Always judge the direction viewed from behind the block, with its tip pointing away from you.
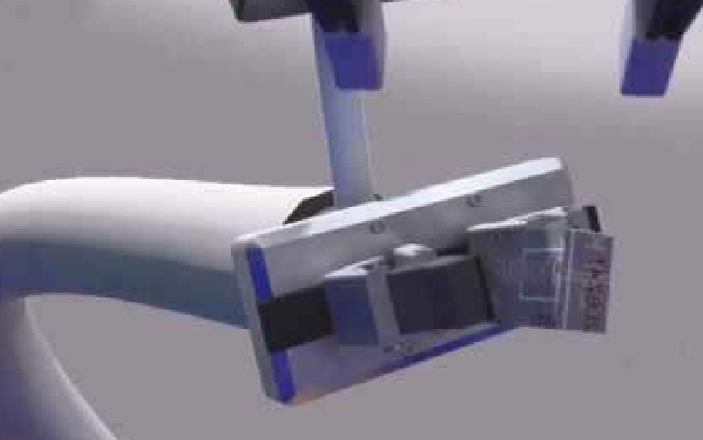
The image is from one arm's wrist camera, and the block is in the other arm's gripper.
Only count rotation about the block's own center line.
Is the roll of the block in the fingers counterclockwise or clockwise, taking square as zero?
counterclockwise
